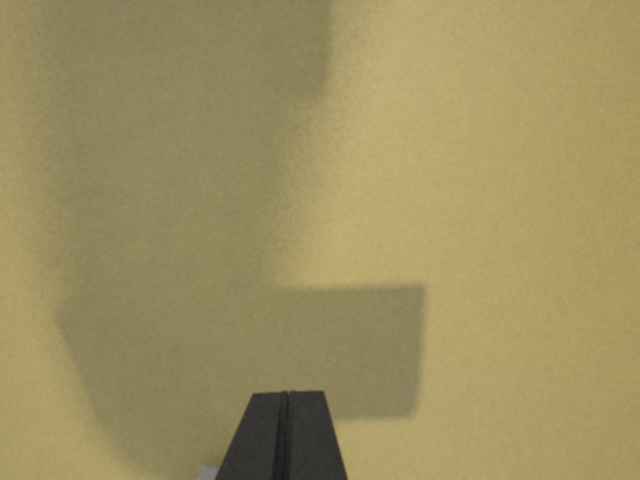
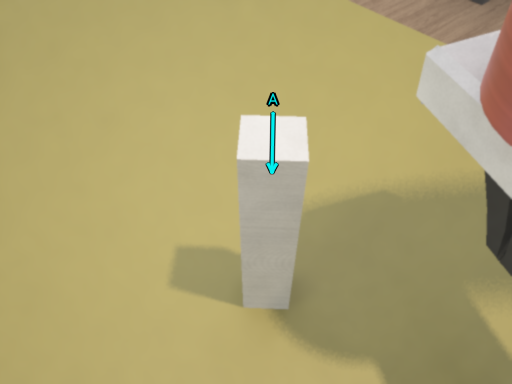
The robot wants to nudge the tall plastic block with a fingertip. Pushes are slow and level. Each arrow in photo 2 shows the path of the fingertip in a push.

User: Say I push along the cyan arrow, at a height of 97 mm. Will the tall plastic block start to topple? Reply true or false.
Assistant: true
